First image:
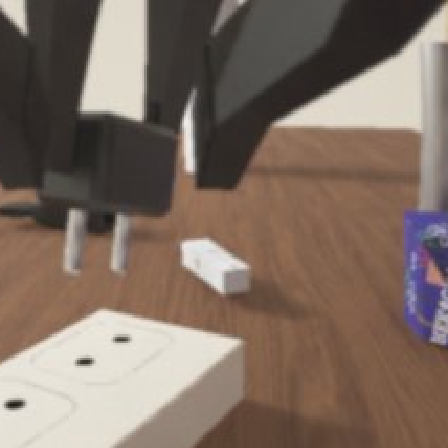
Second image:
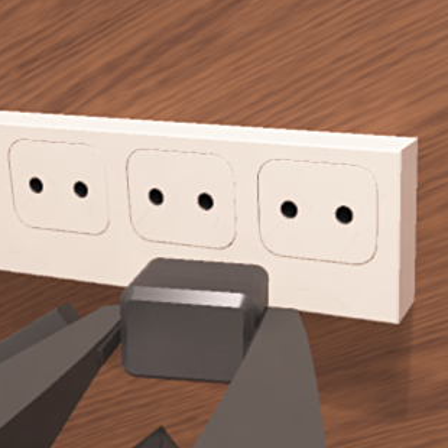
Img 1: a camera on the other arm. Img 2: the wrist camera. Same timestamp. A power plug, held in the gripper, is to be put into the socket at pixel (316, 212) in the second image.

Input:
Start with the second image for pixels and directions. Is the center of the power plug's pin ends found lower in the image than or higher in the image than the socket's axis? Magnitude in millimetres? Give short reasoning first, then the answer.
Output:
Tip at [223, 277], socket at [316, 212]
Gap along the axis ≈ 32.3 mm
Pushed straight in, it lands at [271, 243]
Its miss has a component of 35.2 px toward the bottom of the picture
Scale that way ≈ 2.93 px/mm
Offset = 35.2 / 2.93 = 12.0 mm
So: 12.0 mm lower
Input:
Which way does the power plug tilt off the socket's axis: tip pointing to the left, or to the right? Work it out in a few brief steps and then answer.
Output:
Tip at [223, 277]
30 mm back along its center line: [196, 322]
If it were straight, that would be at [165, 317]
The difference has a component of 28.3 px to the right
At about 3.51 px/mm, that's 28.3 / 3.51 = 8.1 mm
Its rear end leans asin(8.1 / 30) = 16° that way, so its tip points to the left
So: left
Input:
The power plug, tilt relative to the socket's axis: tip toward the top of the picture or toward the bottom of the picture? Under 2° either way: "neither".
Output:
neither
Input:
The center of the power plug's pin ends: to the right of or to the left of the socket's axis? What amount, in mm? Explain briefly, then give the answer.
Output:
Tip at [223, 277], socket at [316, 212]
Gap along the axis ≈ 32.3 mm
Pushed straight in, it lands at [271, 243]
Its miss has a component of 46.3 px to the left
Scale that way ≈ 2.84 px/mm
Offset = 46.3 / 2.84 = 16.3 mm
So: 16.3 mm left
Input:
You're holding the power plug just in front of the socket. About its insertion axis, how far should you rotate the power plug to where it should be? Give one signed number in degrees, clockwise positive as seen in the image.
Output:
-4°
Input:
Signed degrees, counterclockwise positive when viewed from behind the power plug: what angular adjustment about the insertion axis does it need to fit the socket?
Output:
+4
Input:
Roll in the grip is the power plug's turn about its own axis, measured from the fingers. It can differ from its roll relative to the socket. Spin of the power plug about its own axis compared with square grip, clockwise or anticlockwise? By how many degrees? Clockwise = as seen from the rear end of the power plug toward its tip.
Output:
4° clockwise
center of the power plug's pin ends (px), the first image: [96, 271]
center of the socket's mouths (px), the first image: [104, 349]
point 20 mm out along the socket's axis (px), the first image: [99, 289]
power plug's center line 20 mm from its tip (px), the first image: [104, 196]
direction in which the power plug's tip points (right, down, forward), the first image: [-0.12, 0.99, 0.12]
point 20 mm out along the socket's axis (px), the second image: [291, 230]
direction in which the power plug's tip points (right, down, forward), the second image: [0.02, -0.27, 0.96]
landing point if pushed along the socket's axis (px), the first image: [103, 380]
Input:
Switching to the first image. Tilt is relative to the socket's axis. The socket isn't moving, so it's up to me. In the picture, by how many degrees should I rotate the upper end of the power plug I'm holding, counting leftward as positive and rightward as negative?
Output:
11°
